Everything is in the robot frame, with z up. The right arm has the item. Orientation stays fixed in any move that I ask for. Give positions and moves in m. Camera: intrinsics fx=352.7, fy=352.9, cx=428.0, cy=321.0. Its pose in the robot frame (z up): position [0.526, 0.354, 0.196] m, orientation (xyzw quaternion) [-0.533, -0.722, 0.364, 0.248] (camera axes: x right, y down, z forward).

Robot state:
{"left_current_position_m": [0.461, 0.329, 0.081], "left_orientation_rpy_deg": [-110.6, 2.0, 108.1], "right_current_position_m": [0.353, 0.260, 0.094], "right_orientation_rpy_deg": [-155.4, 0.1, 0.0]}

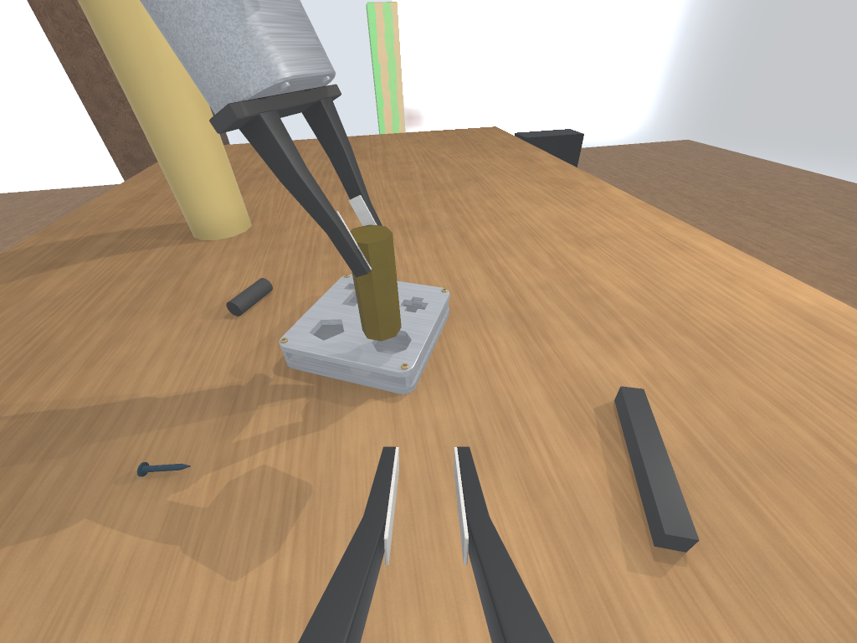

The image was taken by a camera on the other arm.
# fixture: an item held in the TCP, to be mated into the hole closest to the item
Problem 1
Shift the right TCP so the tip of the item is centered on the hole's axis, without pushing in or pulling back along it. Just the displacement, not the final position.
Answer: [-0.008, 0.003, 0.000]
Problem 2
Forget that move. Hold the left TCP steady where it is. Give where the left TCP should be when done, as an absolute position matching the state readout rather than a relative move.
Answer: [0.461, 0.329, 0.081]
